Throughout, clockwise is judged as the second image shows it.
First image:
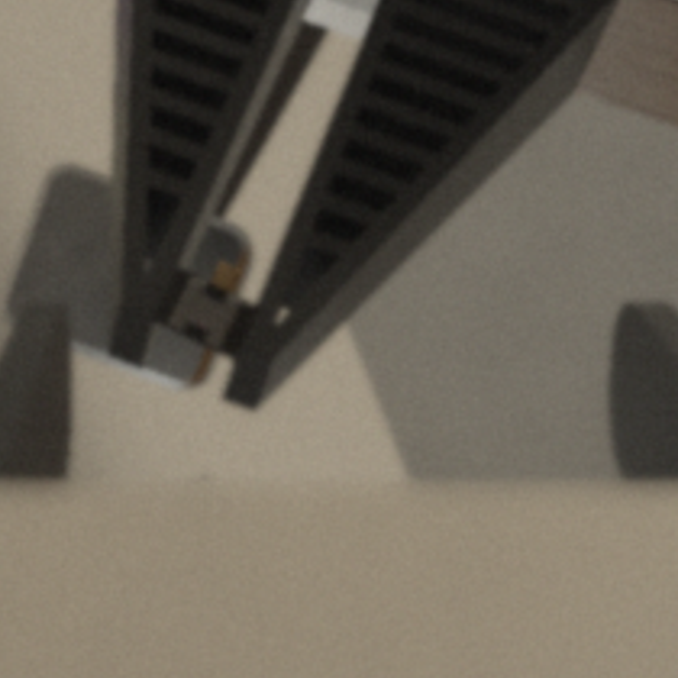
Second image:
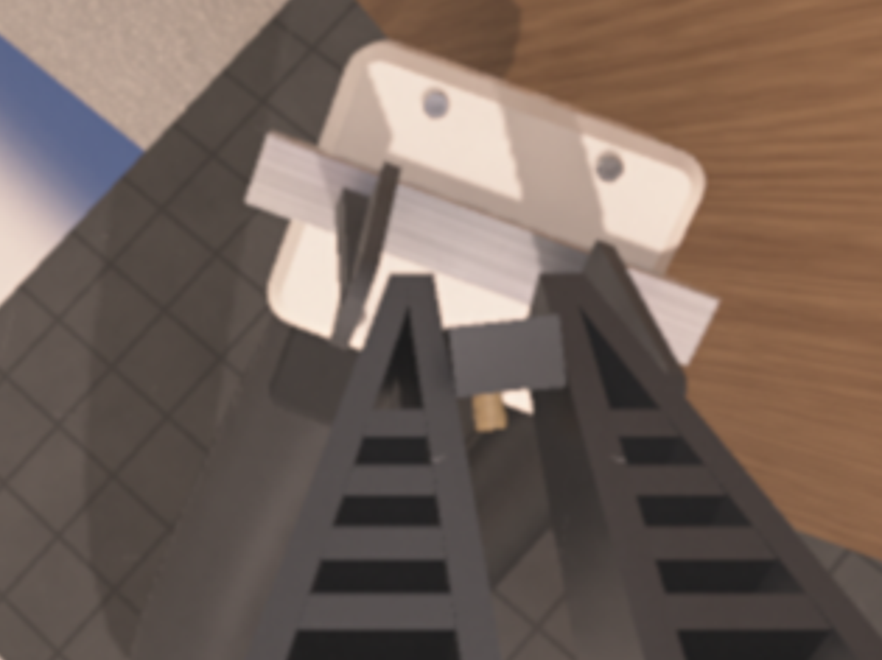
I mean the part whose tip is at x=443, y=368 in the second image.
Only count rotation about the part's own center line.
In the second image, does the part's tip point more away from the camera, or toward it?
Away
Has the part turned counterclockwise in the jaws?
Yes
